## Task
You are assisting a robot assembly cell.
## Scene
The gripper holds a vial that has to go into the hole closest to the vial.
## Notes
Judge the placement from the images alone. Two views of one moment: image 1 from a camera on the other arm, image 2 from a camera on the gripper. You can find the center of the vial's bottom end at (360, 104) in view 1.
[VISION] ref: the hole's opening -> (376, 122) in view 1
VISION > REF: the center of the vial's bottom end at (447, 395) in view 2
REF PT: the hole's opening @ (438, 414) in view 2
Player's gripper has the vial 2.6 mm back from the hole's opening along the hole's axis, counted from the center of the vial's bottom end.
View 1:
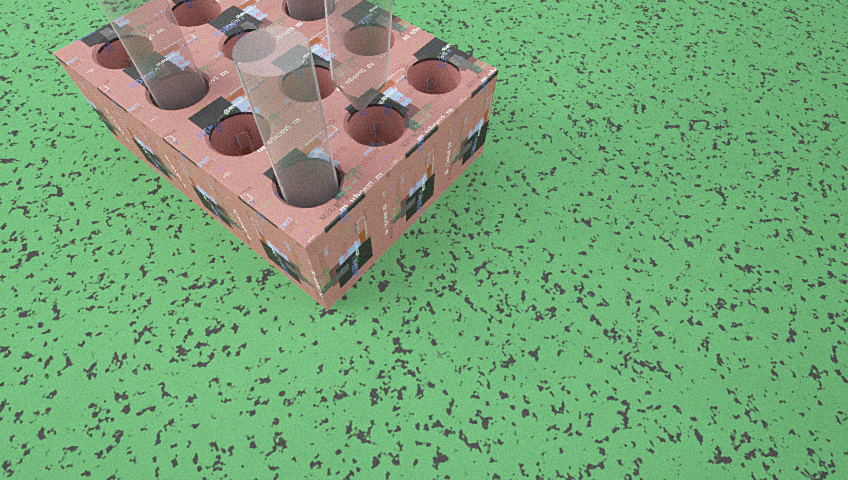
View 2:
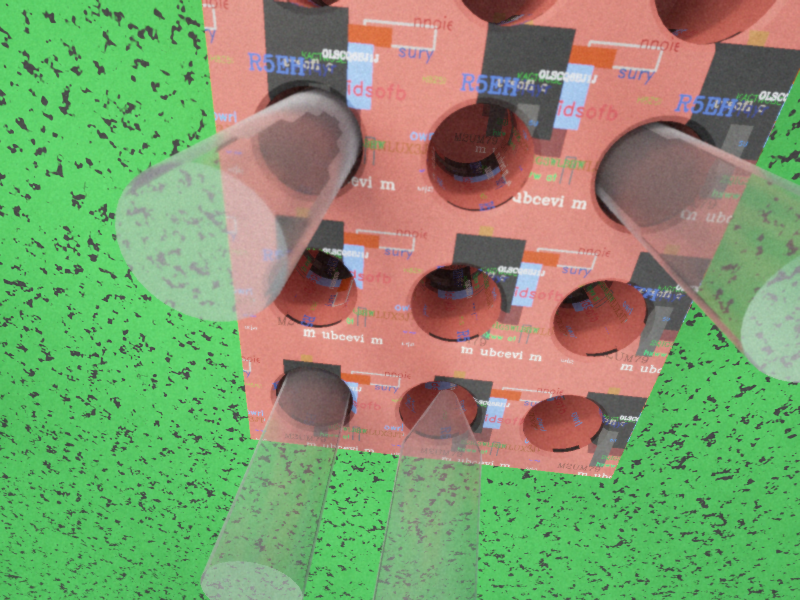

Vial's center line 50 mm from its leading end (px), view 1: (359, 21)
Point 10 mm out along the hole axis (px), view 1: (374, 105)
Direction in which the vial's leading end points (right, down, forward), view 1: [-0.12, 0.35, 0.93]
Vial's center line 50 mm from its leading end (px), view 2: (429, 554)
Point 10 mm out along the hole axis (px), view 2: (438, 436)
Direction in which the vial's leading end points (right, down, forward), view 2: [0.16, -0.64, 0.75]
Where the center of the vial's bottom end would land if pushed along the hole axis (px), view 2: (447, 390)
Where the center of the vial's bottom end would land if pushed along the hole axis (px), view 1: (360, 109)
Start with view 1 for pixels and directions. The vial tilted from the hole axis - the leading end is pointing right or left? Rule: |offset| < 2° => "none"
Left
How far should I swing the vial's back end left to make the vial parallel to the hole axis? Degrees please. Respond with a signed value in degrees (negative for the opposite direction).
4
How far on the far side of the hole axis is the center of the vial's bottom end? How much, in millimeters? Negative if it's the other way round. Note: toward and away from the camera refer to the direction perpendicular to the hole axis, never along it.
9.2
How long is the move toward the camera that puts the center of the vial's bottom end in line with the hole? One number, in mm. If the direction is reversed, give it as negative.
9.2
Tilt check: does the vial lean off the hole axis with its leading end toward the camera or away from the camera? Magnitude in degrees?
Away, 11°
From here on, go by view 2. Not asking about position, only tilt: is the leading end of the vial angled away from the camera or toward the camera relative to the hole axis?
Toward
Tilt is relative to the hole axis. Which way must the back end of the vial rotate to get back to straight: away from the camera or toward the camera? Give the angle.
Toward the camera, 10°
